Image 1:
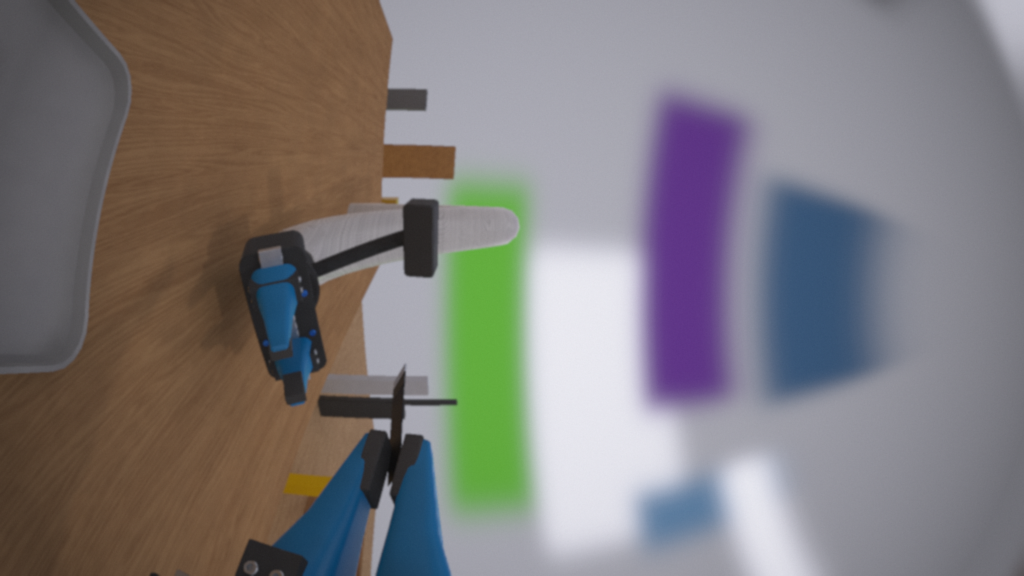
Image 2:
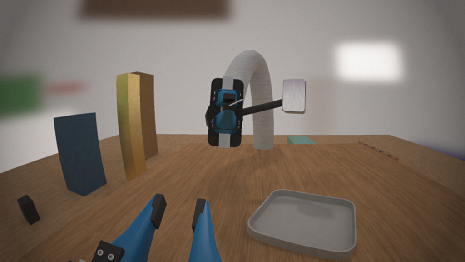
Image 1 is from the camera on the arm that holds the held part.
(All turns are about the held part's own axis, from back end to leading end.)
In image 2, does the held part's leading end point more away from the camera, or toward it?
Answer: toward

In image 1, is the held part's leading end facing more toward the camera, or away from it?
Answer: away

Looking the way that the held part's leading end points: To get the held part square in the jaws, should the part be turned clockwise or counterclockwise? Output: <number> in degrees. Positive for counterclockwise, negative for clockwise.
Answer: 30
